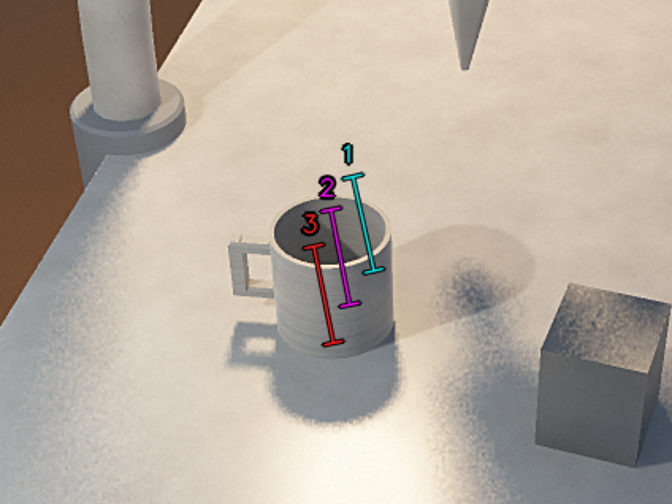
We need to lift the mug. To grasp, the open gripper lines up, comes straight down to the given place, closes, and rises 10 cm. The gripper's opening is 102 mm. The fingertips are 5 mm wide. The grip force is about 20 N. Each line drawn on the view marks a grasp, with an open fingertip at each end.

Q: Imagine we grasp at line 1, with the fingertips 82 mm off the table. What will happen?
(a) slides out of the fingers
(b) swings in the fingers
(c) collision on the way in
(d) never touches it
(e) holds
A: d
